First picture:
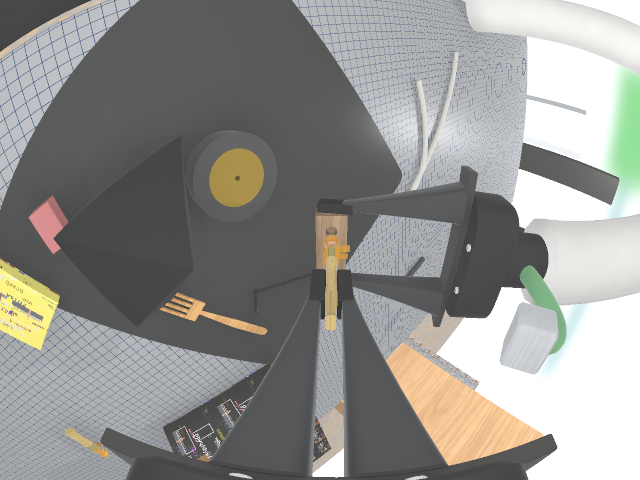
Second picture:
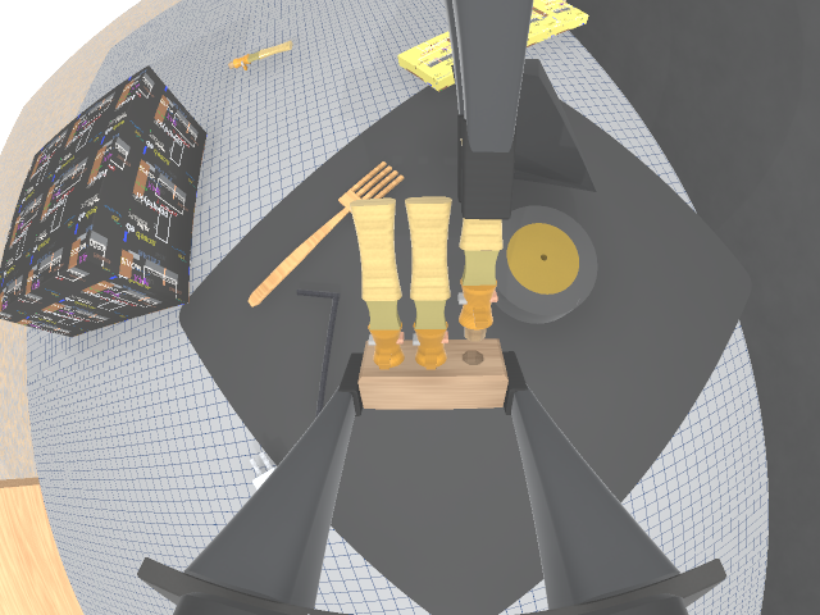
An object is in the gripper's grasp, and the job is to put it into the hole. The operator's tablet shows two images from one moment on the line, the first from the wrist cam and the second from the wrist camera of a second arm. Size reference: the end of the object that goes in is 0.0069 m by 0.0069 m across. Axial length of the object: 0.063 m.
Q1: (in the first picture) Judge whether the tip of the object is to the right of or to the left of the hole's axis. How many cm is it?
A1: 0.00 cm

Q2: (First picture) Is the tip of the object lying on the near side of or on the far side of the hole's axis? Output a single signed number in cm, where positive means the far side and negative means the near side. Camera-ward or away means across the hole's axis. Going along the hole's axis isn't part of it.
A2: +0.02

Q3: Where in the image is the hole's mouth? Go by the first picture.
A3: (331, 232)

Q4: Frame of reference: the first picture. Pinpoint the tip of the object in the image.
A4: (331, 238)

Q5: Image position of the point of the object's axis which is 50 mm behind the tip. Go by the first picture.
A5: (331, 284)

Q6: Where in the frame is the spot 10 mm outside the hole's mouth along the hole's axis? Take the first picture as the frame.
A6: (331, 238)

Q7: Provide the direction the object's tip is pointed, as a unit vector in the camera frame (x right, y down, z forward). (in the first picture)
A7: [0.03, -0.45, 0.89]

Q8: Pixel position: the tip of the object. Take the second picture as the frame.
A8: (474, 335)

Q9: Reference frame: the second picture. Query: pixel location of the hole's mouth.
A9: (473, 356)

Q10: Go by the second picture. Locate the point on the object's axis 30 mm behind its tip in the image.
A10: (480, 255)

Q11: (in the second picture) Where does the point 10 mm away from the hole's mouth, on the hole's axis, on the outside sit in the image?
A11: (475, 335)

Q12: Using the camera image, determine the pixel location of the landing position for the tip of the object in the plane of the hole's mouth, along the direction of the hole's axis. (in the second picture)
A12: (472, 356)

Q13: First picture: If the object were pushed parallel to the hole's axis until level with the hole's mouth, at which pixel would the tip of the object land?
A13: (331, 232)
